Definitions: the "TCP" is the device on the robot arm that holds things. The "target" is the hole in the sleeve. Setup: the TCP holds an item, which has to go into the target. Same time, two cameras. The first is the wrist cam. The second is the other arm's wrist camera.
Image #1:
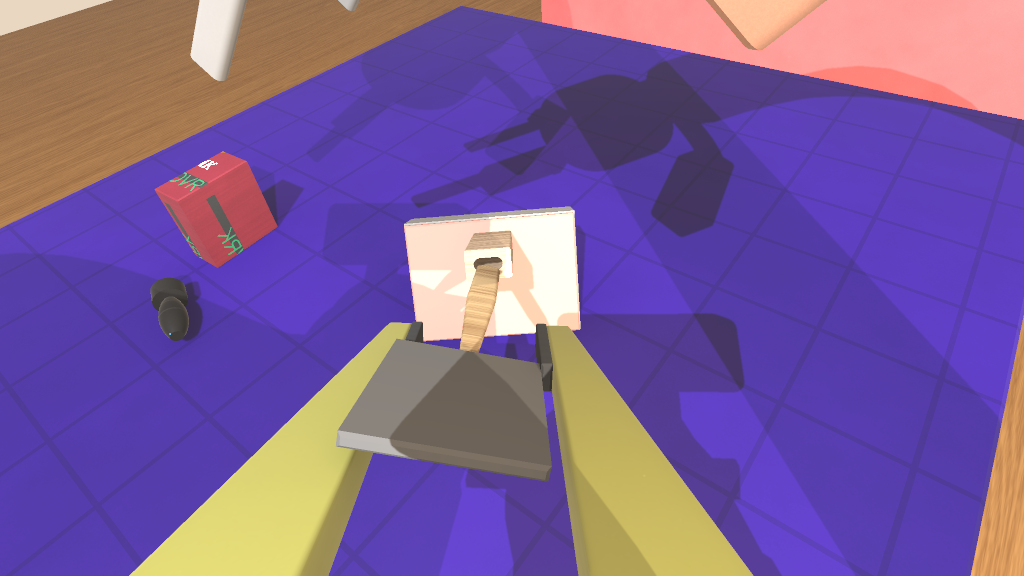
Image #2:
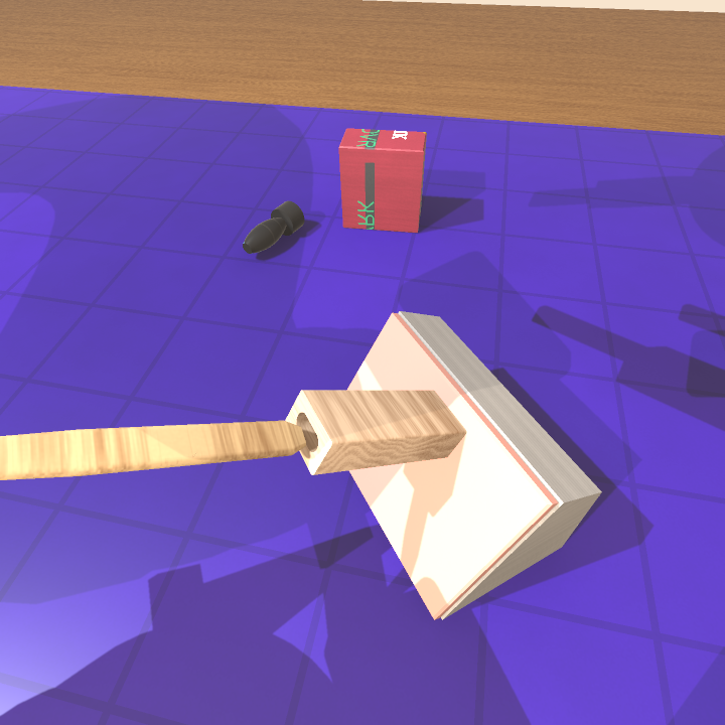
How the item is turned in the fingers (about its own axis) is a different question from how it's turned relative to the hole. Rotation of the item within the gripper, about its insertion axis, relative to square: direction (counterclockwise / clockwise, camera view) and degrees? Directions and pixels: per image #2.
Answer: clockwise, 9°

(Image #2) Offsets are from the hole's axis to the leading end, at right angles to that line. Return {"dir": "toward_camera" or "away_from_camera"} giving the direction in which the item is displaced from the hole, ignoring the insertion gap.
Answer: {"dir": "away_from_camera"}

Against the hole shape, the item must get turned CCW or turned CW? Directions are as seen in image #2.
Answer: CCW

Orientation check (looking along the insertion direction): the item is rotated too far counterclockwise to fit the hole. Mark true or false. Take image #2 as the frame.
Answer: False

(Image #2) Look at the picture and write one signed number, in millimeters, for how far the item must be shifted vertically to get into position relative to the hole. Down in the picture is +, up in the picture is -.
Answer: -1.0 mm

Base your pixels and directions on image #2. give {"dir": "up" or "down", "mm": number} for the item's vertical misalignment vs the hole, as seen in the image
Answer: {"dir": "down", "mm": 1.0}

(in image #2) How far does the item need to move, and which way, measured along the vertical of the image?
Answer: 1.0 mm toward the top
